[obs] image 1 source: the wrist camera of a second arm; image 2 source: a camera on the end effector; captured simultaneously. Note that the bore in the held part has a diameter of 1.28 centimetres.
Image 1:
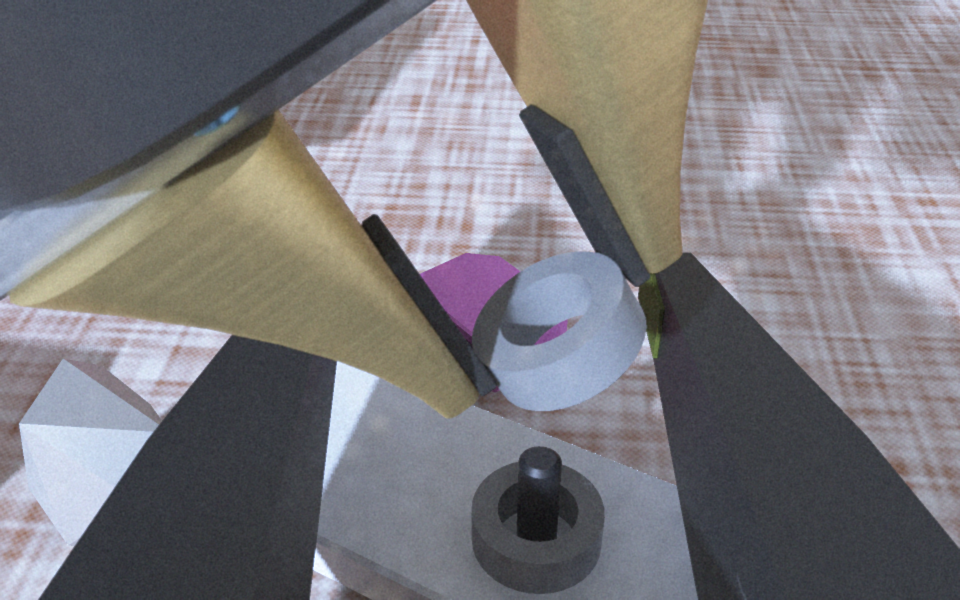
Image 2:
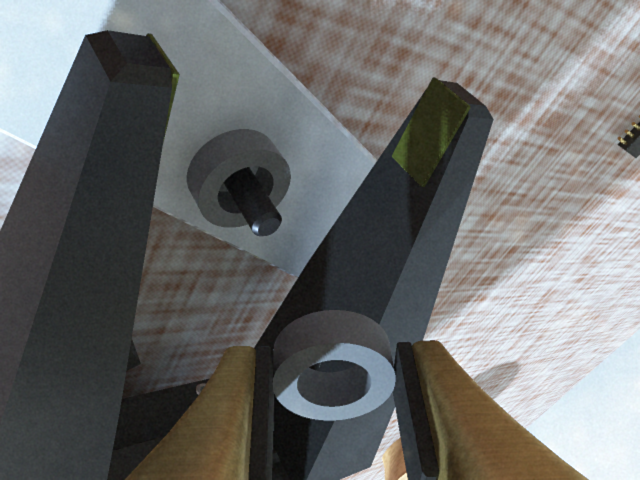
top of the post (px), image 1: [540, 458]
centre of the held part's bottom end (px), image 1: [571, 349]
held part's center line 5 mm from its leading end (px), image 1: [554, 323]
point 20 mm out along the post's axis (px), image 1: [545, 358]
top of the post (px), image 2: [268, 227]
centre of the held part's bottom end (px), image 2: [331, 349]
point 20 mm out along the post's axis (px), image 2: [315, 301]
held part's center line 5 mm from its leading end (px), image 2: [333, 371]
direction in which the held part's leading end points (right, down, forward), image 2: [-0.03, -0.62, 0.78]
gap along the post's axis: 27 mm
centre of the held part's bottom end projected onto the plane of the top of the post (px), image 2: [270, 248]
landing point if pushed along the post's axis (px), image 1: [561, 488]
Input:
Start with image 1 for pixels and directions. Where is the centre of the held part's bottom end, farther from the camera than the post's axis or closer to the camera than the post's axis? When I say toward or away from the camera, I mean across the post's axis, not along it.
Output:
closer
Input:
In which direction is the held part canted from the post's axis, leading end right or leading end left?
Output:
right
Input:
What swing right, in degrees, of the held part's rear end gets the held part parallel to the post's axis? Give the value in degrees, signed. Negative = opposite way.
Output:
28
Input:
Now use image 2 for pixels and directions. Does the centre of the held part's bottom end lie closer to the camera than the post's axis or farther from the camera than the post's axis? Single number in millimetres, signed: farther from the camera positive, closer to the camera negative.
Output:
6
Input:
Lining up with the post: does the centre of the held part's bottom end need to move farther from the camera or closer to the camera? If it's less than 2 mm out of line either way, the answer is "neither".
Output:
closer
